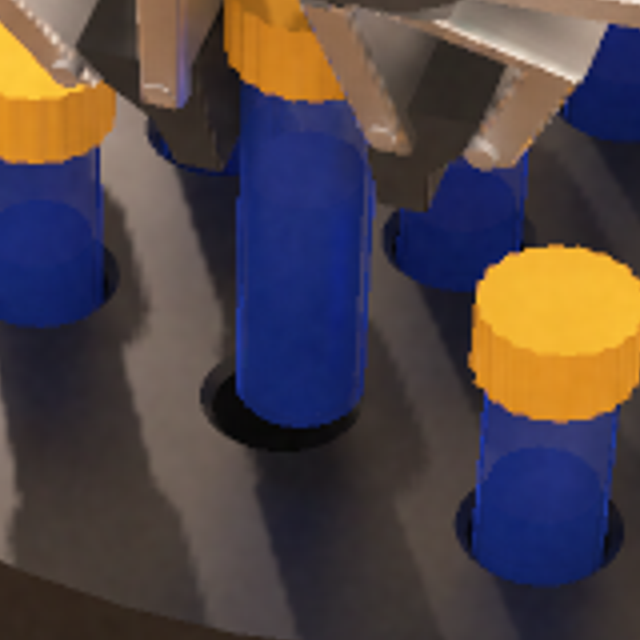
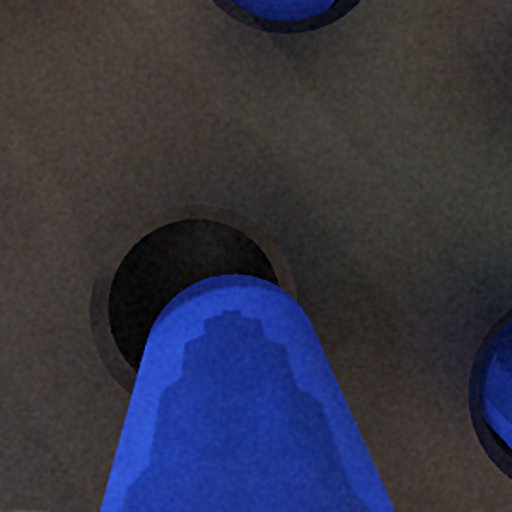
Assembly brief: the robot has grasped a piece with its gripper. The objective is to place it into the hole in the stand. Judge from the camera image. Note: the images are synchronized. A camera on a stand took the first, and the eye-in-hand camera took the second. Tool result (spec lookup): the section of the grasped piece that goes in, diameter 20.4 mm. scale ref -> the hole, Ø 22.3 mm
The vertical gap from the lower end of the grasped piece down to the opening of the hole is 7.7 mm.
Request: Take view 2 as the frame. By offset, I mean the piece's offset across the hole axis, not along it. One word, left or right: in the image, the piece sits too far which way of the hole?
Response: right

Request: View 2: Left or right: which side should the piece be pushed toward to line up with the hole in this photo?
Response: left

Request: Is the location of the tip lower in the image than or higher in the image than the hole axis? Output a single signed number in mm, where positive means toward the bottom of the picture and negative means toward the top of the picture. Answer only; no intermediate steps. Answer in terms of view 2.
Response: 4.5

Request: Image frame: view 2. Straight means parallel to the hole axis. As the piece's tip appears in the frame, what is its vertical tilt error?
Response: Tip tilted up

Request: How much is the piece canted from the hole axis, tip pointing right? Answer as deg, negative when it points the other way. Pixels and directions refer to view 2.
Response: -1

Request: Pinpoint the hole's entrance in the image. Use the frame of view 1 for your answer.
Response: (281,397)

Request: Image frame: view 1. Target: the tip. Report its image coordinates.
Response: (299,385)

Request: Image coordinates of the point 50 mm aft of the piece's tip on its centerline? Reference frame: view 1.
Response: (308,145)

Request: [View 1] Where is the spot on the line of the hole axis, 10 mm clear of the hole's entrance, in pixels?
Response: (283,349)

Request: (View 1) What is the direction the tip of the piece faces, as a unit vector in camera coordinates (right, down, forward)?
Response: [0.02, 0.62, 0.79]

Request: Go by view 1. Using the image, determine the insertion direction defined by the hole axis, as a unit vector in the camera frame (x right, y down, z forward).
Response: [0.02, 0.67, 0.74]

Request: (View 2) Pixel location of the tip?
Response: (232,358)

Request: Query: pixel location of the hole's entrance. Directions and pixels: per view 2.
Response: (194,308)

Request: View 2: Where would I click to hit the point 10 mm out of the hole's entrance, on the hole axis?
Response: (190,325)

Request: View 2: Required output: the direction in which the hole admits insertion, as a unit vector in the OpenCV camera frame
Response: [-0.08, 0.07, 0.99]

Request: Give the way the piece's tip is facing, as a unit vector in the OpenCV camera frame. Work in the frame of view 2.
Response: [-0.10, 0.01, 0.99]

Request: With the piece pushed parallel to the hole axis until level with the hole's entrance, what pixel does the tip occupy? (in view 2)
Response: (231,343)

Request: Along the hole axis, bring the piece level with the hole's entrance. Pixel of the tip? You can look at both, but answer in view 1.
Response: (298,422)
